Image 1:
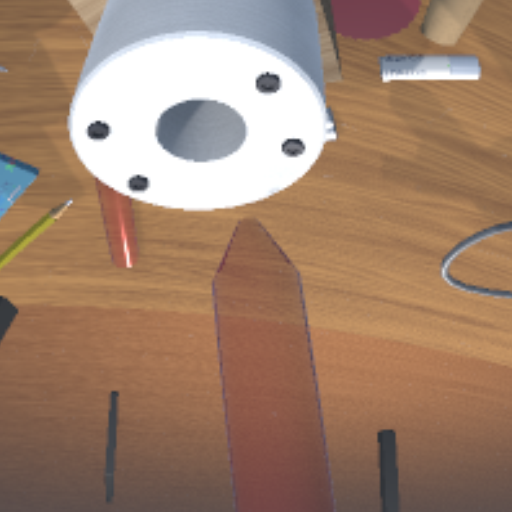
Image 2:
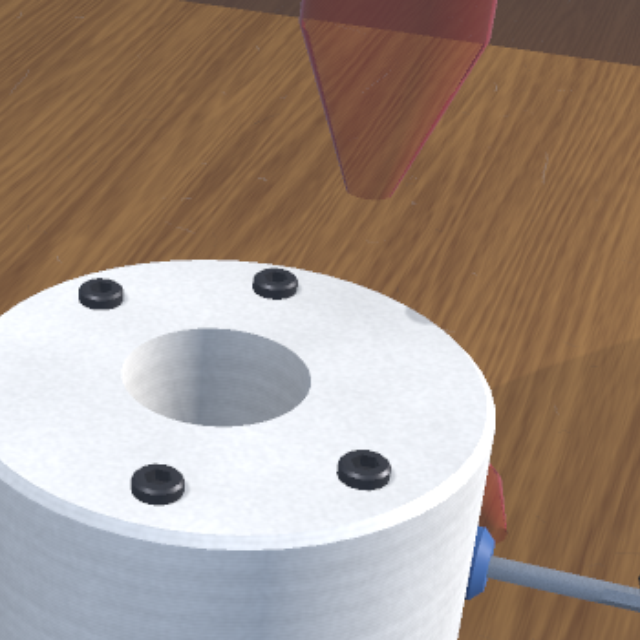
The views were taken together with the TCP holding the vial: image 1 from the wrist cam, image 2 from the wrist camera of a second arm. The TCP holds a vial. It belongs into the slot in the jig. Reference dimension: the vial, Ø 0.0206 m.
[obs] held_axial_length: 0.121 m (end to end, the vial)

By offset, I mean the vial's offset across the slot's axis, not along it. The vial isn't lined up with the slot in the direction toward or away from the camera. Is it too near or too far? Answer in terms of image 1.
Too far
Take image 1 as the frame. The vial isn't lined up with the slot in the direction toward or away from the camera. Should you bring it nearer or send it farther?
Nearer
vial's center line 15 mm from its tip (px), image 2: (389, 60)
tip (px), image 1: (248, 223)
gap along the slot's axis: 19.0 mm
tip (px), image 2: (369, 192)
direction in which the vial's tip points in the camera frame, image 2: [-0.05, 0.87, 0.50]
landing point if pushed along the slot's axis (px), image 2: (352, 337)
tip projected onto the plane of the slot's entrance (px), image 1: (249, 171)
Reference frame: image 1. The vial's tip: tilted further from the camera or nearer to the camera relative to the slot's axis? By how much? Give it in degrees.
nearer, 2°
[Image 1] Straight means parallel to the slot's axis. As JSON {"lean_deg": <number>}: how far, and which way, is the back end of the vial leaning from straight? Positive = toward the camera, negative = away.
{"lean_deg": -2}
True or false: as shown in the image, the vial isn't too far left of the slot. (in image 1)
True
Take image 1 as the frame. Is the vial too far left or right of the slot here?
right
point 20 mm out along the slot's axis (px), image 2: (225, 218)
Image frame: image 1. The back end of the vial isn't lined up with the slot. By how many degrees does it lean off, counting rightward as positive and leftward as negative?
+6°
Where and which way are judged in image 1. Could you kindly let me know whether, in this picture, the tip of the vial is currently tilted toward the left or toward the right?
The tip is tilted toward the left.
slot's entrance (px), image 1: (200, 131)
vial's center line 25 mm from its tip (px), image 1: (259, 305)
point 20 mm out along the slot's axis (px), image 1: (195, 186)
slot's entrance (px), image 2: (215, 375)
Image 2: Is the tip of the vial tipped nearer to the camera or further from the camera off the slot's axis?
nearer
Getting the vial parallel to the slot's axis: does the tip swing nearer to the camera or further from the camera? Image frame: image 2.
further
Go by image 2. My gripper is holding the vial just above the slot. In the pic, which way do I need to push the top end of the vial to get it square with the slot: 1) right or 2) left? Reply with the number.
2
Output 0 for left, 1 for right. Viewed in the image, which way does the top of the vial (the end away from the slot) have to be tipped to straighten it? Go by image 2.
0
